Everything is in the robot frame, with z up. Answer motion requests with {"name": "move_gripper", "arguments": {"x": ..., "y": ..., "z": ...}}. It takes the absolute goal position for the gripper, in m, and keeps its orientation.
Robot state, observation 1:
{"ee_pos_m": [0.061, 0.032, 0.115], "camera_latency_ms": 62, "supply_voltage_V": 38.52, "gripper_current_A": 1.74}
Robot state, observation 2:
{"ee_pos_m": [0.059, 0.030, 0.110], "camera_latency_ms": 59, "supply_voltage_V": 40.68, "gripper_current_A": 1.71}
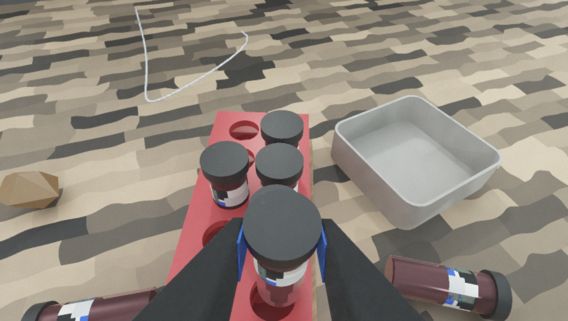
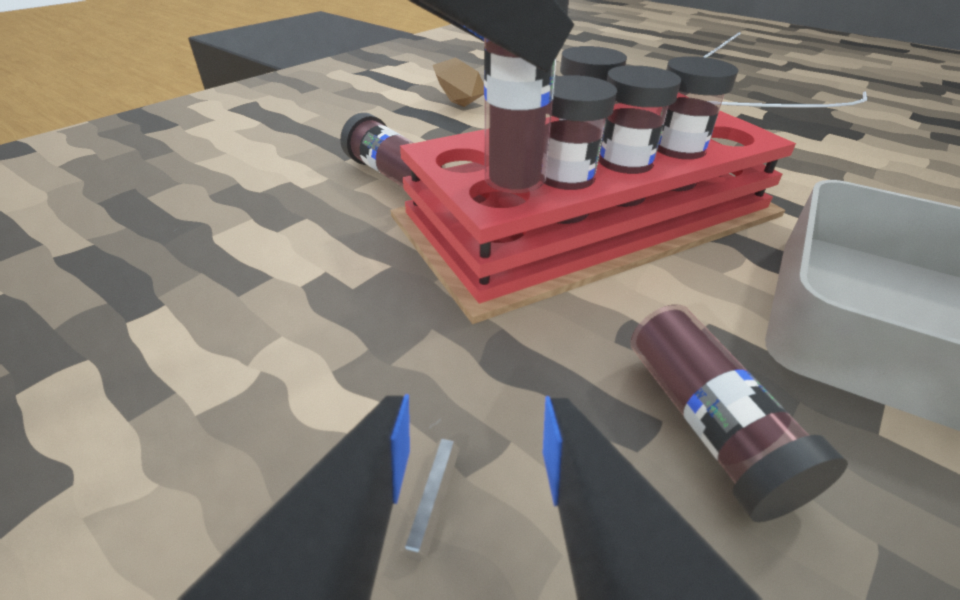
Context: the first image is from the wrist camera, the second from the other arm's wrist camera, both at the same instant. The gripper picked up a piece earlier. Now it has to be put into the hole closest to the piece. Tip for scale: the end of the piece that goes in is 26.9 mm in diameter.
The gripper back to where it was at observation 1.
{"name": "move_gripper", "arguments": {"x": 0.061, "y": 0.032, "z": 0.115}}
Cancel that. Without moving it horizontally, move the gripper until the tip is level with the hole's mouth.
{"name": "move_gripper", "arguments": {"x": 0.059, "y": 0.030, "z": 0.103}}
